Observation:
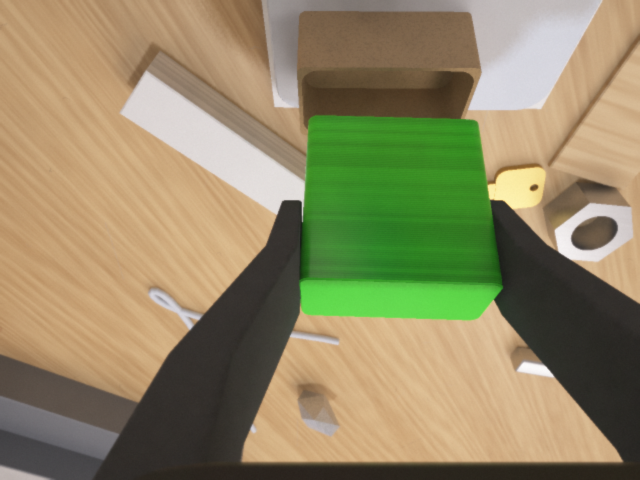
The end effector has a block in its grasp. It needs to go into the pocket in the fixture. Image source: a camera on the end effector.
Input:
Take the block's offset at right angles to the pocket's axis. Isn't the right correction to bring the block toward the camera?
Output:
No
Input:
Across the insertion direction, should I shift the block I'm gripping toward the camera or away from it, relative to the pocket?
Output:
I should shift it away from the camera.
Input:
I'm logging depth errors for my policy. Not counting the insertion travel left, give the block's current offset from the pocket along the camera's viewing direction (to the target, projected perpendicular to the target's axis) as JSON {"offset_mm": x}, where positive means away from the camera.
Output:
{"offset_mm": -5.4}
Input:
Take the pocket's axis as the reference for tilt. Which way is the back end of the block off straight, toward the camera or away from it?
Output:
Toward the camera, by 2.3°.
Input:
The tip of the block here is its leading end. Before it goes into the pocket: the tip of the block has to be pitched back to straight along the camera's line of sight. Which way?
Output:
Toward the lens
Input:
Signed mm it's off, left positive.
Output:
-0.8 mm
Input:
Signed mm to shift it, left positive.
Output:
0.8 mm
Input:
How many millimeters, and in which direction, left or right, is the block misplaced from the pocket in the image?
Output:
0.8 mm, right
